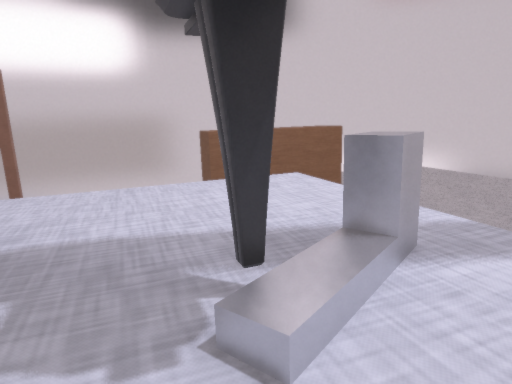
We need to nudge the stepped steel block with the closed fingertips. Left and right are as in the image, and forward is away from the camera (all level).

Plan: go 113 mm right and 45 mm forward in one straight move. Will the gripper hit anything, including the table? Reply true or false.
true
